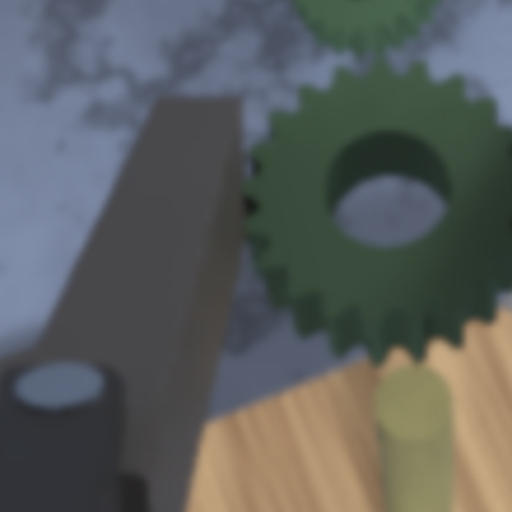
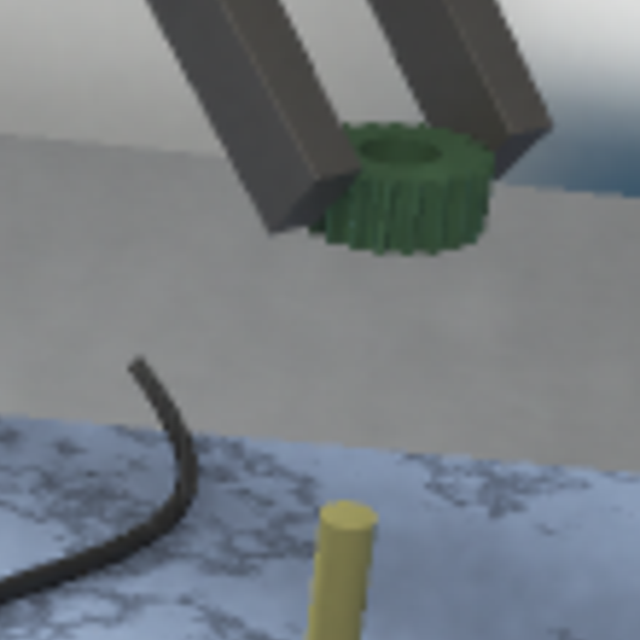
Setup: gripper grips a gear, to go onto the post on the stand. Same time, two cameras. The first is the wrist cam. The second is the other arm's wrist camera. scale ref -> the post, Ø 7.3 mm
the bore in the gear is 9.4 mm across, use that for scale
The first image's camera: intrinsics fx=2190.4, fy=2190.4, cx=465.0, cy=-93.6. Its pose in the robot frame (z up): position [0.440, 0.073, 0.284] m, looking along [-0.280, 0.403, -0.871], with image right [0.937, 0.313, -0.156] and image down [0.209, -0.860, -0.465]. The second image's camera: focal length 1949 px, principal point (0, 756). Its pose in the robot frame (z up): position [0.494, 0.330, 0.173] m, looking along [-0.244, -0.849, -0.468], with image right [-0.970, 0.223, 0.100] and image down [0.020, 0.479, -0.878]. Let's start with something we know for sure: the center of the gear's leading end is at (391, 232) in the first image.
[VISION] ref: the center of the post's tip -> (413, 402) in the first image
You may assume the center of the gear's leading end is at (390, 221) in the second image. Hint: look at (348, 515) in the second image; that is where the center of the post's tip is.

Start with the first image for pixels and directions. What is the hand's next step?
Move the gear 1.0 mm to the right. Then slide it straight on.
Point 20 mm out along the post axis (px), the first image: (408, 321)
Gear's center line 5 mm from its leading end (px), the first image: (388, 205)
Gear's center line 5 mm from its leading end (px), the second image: (395, 179)
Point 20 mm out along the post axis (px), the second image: (366, 370)
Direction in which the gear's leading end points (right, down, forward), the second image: [-0.01, 0.81, 0.59]
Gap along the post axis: 38.6 mm
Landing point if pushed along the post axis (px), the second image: (354, 513)
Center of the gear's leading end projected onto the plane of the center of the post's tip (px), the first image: (403, 402)
